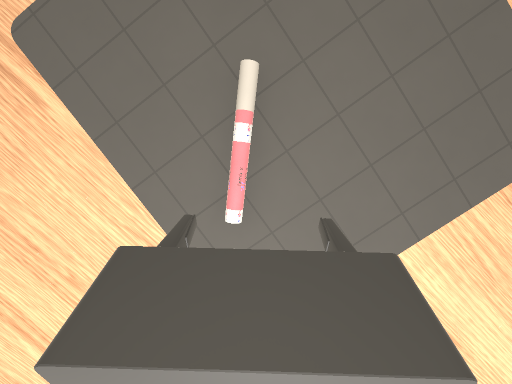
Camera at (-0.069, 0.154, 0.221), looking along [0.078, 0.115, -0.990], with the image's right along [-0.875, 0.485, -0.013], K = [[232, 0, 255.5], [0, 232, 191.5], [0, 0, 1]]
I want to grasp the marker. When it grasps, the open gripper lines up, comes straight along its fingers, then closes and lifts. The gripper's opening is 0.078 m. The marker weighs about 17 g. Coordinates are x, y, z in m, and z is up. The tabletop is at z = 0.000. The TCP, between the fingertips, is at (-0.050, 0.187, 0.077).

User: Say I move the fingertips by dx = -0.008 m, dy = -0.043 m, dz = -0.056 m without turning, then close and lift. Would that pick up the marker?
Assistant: No
